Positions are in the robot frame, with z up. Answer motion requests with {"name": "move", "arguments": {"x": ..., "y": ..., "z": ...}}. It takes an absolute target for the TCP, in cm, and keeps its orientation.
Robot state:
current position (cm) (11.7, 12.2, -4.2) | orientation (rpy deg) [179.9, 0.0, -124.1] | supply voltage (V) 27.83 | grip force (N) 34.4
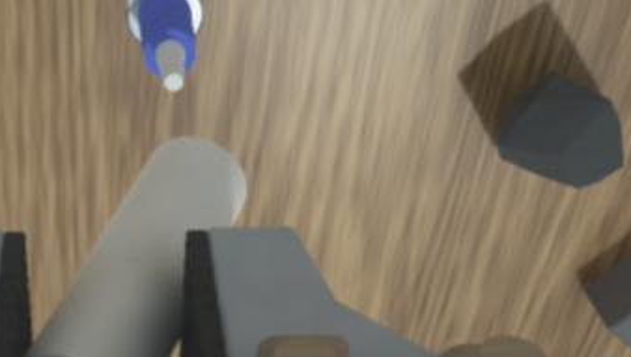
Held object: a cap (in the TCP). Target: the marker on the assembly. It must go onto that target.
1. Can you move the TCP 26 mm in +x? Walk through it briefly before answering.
Now at (11.7, 12.2, -4.2)
Move by (2.6, 0.0, 0.0)
x: 11.7 + 2.6 = 14.3
y: 12.2 + 0.0 = 12.2
z: -4.2 + 0.0 = -4.2
Final answer: {"name": "move", "arguments": {"x": 14.3, "y": 12.2, "z": -4.2}}
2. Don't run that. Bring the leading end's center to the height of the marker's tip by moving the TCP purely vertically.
{"name": "move", "arguments": {"x": 11.7, "y": 12.2, "z": -6.6}}
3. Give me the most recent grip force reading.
34.4 N
